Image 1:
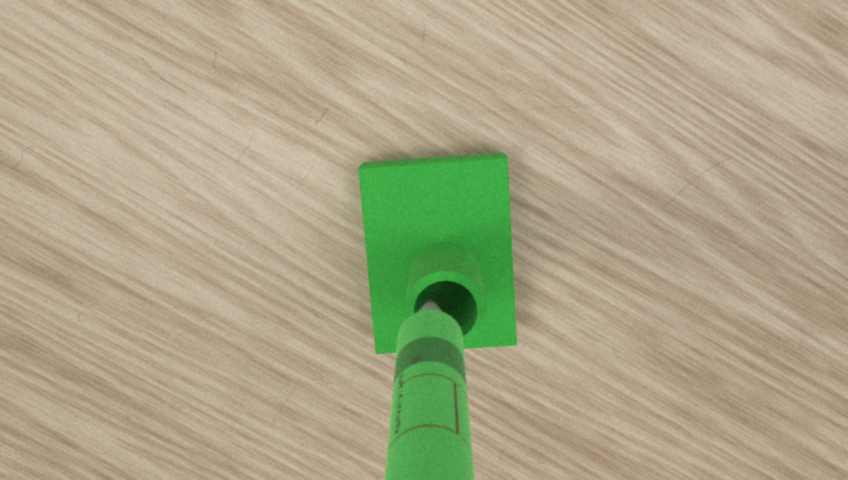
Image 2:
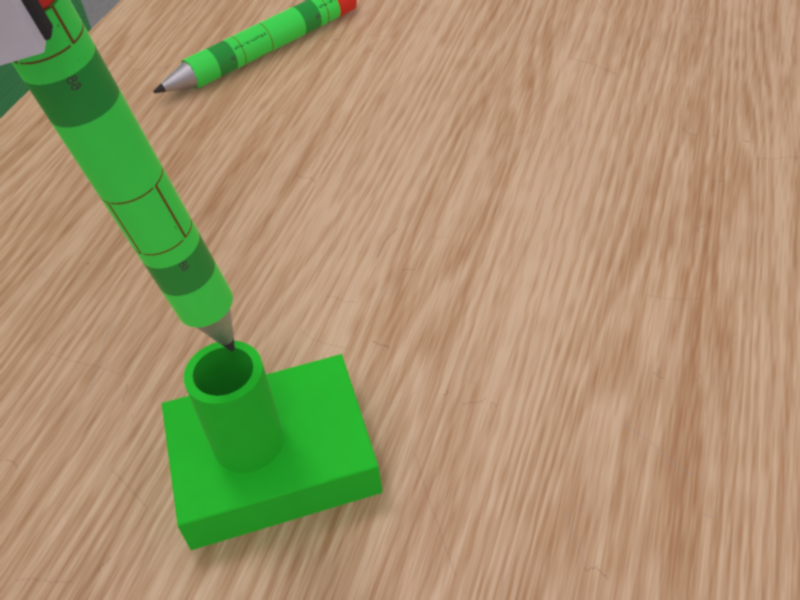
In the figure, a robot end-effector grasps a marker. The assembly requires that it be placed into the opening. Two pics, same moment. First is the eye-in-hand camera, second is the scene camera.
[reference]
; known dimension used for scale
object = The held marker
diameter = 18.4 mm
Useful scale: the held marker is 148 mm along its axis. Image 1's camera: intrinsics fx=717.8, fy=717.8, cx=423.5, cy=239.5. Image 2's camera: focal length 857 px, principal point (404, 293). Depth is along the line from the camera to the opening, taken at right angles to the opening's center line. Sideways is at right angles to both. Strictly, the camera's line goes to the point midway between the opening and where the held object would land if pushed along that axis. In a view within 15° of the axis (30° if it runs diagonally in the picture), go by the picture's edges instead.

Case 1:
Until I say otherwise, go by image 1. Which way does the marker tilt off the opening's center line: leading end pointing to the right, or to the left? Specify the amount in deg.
1° left
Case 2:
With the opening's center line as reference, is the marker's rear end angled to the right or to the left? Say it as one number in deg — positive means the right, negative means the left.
1
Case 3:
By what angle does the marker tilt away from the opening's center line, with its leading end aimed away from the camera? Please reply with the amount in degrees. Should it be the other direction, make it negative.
-8
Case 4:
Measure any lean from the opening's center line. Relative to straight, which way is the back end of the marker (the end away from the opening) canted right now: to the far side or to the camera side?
Far side
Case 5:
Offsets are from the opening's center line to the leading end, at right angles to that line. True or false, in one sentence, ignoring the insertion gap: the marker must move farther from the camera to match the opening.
True, it must move farther from the camera.
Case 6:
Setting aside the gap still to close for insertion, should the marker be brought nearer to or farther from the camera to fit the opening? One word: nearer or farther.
farther
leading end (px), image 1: (430, 301)
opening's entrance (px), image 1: (445, 311)
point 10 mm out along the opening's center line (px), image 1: (445, 321)
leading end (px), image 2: (232, 349)
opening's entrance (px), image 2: (223, 370)
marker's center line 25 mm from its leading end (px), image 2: (205, 303)
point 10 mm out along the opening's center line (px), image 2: (216, 352)
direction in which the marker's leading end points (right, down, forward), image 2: [0.20, 0.62, 0.76]
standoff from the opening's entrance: 4.4 mm
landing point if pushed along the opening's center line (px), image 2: (235, 357)
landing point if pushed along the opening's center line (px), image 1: (430, 297)
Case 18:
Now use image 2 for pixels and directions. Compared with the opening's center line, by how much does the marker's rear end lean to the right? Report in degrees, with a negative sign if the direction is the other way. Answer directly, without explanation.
-8
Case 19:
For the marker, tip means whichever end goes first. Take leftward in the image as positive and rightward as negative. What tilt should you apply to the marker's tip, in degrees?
8°
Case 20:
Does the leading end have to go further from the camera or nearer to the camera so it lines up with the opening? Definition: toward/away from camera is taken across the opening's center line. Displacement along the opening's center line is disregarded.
nearer
